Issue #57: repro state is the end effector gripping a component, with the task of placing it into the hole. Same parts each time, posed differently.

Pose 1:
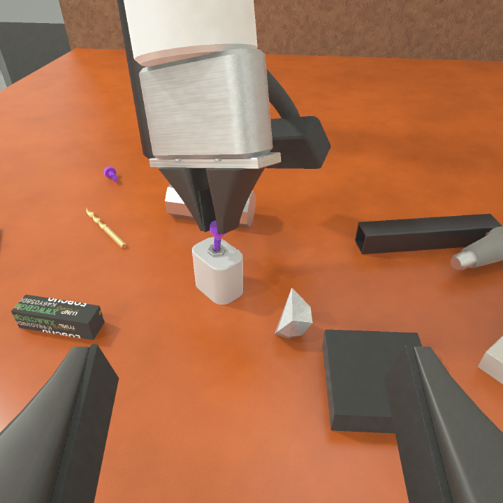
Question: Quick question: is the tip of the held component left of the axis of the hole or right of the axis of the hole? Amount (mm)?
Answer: 0.0 mm

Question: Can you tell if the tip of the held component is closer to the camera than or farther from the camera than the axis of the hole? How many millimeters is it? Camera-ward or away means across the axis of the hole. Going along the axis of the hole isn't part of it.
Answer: 0.0 mm
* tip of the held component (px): x=216, y=248
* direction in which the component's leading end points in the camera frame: [-0.14, 0.70, 0.70]

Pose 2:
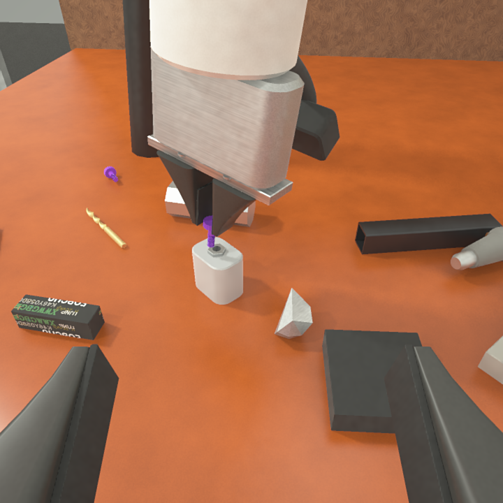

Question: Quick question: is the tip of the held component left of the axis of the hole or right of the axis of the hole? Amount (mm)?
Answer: left, 3.8 mm

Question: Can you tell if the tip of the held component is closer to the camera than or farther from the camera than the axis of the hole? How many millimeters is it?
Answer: closer, 3.5 mm
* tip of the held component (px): x=210, y=245
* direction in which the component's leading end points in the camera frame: [-0.12, 0.76, 0.63]

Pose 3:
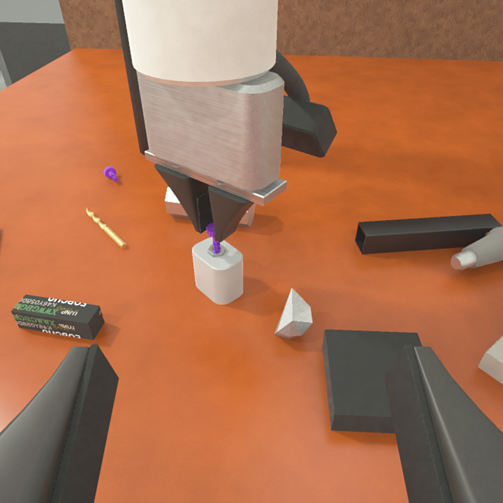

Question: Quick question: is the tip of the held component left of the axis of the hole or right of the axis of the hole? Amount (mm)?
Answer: right, 0.1 mm

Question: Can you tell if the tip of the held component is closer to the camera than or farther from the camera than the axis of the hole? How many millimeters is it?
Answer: closer, 3.8 mm
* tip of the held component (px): x=216, y=251
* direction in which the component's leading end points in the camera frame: [0.00, 0.78, 0.62]

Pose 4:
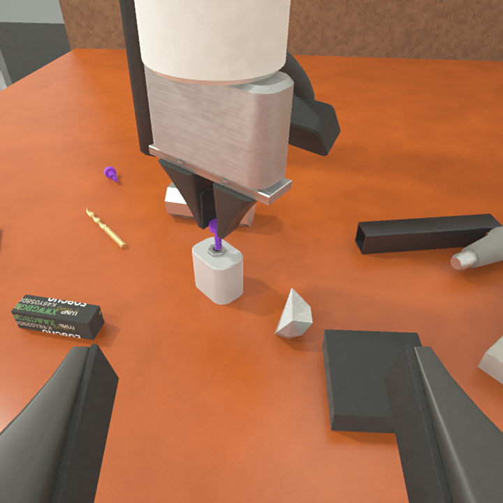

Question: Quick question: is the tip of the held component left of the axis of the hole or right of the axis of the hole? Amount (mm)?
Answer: right, 1.3 mm

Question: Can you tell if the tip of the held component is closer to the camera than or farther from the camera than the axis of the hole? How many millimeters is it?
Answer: closer, 1.4 mm
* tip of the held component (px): x=218, y=247
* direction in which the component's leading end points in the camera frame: [-0.03, 0.77, 0.64]

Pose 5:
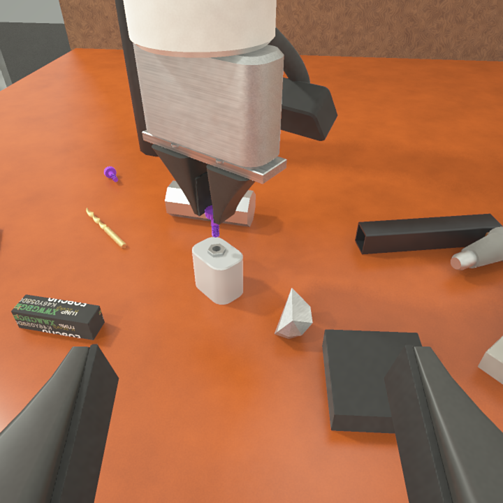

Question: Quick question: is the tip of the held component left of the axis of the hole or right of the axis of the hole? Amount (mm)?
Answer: 0.0 mm

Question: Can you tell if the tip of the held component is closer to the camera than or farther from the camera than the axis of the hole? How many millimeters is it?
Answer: 0.0 mm
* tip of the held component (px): x=215, y=235
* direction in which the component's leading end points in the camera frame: [0.00, 0.78, 0.62]

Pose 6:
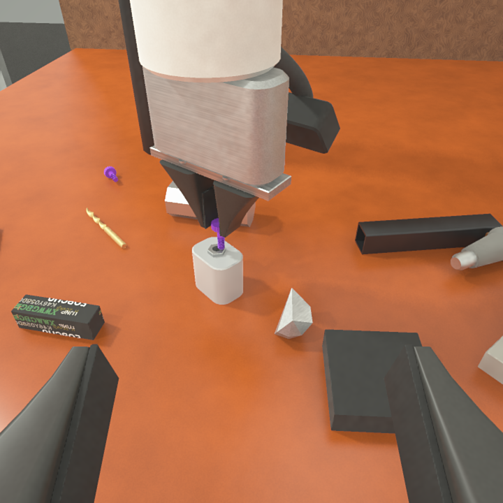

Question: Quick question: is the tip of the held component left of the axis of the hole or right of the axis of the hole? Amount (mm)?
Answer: right, 3.3 mm

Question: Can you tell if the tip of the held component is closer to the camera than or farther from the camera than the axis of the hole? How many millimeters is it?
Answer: 0.0 mm
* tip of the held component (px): x=221, y=247
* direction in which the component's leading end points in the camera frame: [-0.01, 0.79, 0.61]

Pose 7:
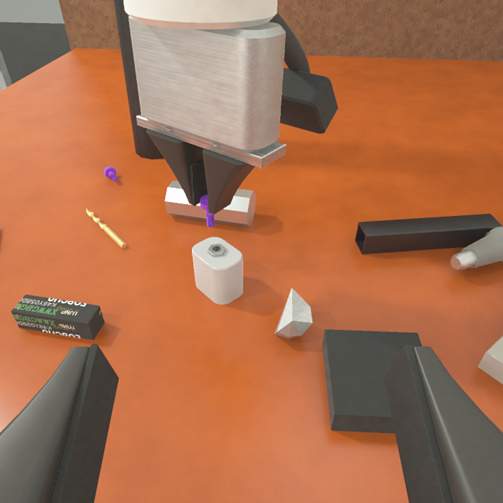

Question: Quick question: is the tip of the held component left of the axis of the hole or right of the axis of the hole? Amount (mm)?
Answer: left, 2.9 mm

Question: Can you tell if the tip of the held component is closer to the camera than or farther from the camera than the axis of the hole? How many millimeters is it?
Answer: closer, 2.8 mm
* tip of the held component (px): x=210, y=225
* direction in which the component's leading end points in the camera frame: [-0.02, 0.72, 0.70]

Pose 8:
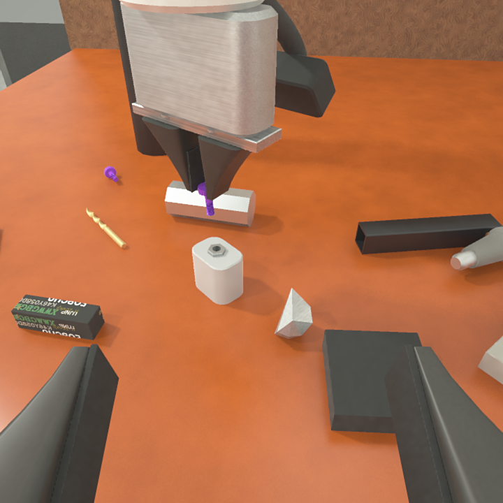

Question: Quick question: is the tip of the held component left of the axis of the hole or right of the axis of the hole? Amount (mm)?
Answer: left, 2.3 mm

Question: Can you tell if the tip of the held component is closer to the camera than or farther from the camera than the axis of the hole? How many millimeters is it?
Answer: farther, 0.8 mm
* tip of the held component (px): x=210, y=214
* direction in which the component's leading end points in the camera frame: [0.06, 0.80, 0.60]
